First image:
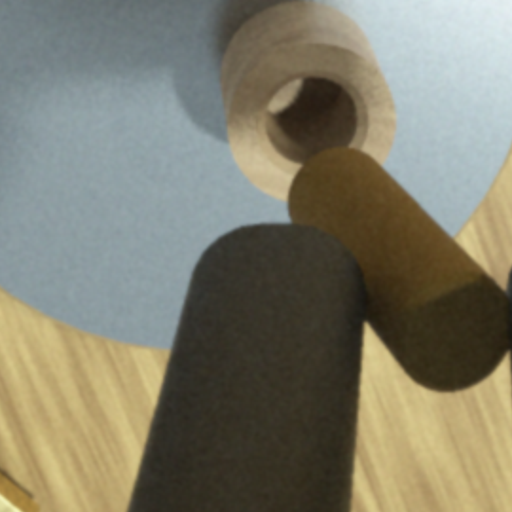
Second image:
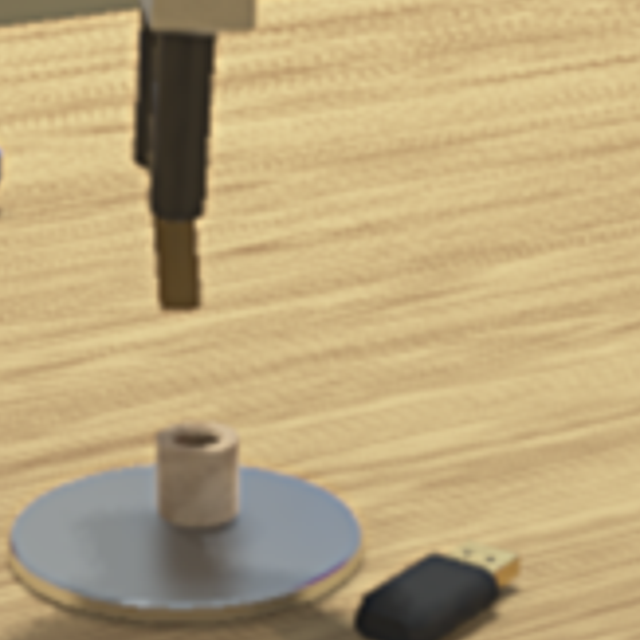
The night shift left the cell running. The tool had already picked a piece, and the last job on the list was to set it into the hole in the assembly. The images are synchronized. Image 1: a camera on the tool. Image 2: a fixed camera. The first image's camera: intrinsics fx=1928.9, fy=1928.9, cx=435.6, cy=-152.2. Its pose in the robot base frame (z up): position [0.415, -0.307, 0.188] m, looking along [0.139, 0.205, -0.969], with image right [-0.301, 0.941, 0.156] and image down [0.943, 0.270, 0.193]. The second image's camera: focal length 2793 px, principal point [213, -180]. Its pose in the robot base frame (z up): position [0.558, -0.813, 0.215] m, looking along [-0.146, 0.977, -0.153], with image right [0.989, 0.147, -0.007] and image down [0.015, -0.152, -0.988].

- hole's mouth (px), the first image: [312, 124]
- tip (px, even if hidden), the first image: [336, 196]
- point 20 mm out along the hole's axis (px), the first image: [333, 197]
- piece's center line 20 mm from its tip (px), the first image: [406, 276]
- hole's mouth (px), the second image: [196, 436]
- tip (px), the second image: [181, 309]
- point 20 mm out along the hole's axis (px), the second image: [196, 343]
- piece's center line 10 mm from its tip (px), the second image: [177, 260]
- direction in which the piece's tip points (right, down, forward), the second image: [0.08, 1.00, -0.01]
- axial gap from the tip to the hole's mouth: 28 mm
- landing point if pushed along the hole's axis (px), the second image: [182, 438]
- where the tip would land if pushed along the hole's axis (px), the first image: [307, 95]

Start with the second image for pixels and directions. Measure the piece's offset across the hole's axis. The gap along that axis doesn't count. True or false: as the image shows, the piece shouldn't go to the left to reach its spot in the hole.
True

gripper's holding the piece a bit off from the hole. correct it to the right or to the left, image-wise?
to the right

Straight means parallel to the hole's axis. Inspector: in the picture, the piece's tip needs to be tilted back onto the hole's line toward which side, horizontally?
Left

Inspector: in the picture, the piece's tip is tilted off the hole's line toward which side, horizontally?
Right

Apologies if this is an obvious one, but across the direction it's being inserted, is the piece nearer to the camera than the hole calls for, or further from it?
nearer

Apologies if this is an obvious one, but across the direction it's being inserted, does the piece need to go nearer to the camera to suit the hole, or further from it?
further

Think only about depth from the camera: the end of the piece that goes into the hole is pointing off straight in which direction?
Toward the camera
